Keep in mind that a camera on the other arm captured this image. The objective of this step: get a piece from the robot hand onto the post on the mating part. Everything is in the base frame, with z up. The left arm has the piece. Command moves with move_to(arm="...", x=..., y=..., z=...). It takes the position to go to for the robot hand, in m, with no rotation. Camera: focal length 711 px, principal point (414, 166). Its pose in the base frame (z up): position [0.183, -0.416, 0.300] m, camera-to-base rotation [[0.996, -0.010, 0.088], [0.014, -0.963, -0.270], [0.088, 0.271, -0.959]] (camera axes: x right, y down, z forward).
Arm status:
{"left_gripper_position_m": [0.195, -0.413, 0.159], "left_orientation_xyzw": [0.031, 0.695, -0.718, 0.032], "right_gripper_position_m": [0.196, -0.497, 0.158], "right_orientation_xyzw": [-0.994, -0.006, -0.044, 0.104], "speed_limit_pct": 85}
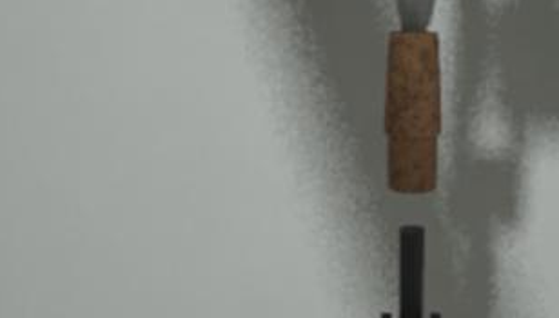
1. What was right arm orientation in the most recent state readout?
[-0.994, -0.006, -0.044, 0.104]

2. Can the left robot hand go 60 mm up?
move_to(arm="left", x=0.195, y=-0.413, z=0.219)
